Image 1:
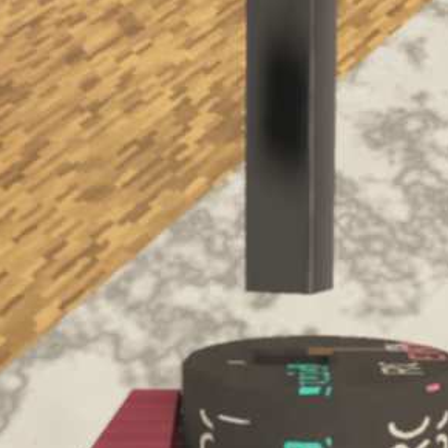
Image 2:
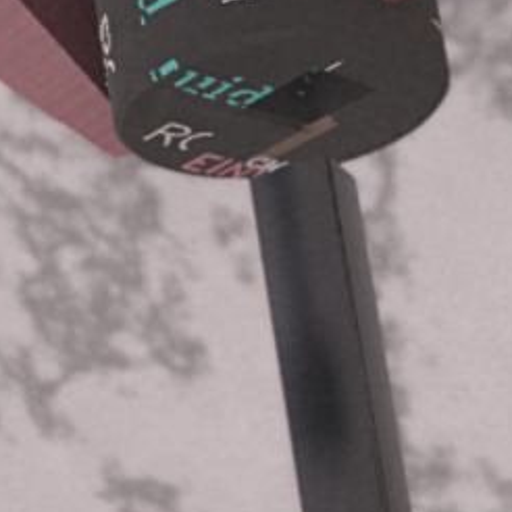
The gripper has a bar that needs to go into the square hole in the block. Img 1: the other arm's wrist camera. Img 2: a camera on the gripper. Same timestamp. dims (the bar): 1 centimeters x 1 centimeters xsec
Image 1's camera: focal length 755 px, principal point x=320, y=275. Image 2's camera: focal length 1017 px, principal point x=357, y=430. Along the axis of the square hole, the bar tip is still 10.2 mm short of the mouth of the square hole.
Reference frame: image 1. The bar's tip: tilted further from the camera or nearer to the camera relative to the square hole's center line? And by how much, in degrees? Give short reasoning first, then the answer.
If it were straight, the bar would be seen about 84° from end-on
It's seen about 84° from end-on
Its tail end leans 84 - 84 = 0°
So: 0 degrees

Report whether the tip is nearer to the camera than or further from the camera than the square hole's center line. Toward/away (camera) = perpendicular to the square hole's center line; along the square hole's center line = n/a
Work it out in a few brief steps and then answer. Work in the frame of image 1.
Image 1: tip at x=290, y=290, square hole at x=291, y=356
Image 2: tip at x=303, y=179, square hole at x=312, y=103
Let g be the gap along the axis, d the offset away from image 1's camera, and s the offset to the right in image 1
s ≈ -0.2 mm
In image 1 it looks 9.3 mm out along the axis: 0.98 g + 0.18 d = 9.3
In image 2 it looks -2.5 mm across the axis (right is positive): 0.64 d - 0.77 s = -2.5
Solving: g = 10.3 mm, d = -4.1 mm
So: Nearer

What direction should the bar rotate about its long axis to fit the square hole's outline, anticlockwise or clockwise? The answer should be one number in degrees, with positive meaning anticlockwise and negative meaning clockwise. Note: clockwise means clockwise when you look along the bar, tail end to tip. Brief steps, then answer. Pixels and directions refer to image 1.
Across its tip, its midline runs from x=257, y=288 to x=323, y=291
Matched to the square hole, that would run from x=254, y=289 to x=325, y=290
So it's rolled about 21° clockwise
So: 21

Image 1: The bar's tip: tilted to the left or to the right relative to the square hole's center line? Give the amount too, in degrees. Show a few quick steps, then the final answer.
Tip at x=290, y=290
30 mm back along its center line: x=291, y=73
If it were straight, that would be at x=291, y=73
The difference has a component of 0.0 px to the right
At about 7.27 px/mm, that's 0.0 / 7.27 = 0.0 mm
Its tail end leans asin(0.0 / 30) = 0° that way
So: 0 degrees

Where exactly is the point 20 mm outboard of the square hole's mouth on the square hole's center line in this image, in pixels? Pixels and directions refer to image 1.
x=292, y=220

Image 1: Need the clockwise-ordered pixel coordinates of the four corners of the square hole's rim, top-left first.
x=254, y=348, x=329, y=349, x=332, y=364, x=248, y=363

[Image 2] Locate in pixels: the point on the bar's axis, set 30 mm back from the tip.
x=345, y=435

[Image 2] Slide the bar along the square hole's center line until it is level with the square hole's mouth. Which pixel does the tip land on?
x=289, y=94

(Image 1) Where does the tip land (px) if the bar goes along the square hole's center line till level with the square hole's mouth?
x=289, y=361
